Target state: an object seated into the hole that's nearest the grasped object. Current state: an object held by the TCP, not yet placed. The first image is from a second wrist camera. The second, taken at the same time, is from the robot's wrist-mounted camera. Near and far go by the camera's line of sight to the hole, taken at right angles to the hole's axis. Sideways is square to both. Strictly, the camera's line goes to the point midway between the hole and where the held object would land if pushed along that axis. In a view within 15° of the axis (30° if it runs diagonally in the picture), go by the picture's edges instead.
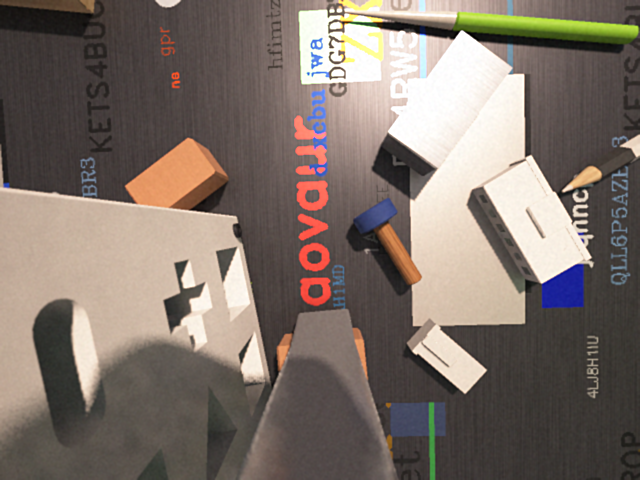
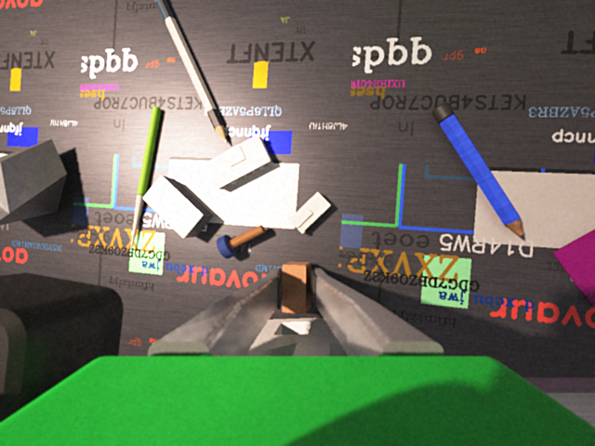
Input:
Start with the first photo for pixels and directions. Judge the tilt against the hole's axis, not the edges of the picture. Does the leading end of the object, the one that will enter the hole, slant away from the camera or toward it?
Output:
toward

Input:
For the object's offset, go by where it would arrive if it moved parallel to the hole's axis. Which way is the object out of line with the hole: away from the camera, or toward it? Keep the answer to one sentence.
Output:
It is out of line away from the camera.

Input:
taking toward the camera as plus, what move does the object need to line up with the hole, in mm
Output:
+7.0 mm

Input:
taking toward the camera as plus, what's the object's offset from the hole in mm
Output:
-7.0 mm

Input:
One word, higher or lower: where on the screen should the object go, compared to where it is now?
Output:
lower

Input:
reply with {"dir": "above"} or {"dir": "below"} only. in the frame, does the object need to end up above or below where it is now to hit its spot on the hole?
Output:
{"dir": "below"}

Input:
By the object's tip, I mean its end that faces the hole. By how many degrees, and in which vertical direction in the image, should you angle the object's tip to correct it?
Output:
4.8° down

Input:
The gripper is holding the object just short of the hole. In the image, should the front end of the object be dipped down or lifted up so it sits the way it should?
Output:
down

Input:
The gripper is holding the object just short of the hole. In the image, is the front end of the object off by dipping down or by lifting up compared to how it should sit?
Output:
up
